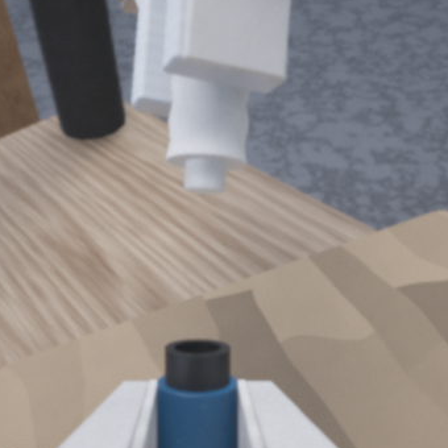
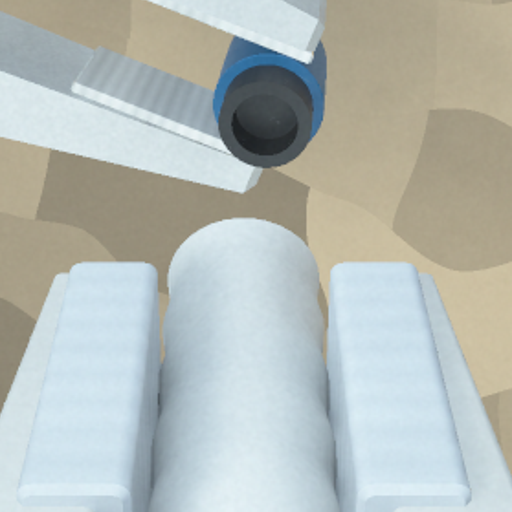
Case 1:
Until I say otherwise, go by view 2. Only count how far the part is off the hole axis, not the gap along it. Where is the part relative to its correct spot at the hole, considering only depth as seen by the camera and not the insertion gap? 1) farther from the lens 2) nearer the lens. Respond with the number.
1
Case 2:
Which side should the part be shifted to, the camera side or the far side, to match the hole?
The camera side, 1.4 mm.
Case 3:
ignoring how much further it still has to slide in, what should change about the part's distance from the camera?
make it closer
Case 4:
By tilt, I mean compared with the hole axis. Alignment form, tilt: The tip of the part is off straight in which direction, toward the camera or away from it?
The tip is off straight by 5° toward the camera.
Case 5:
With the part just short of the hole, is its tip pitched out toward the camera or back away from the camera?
Out toward the camera
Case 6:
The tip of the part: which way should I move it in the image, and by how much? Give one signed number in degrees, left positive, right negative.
-6°
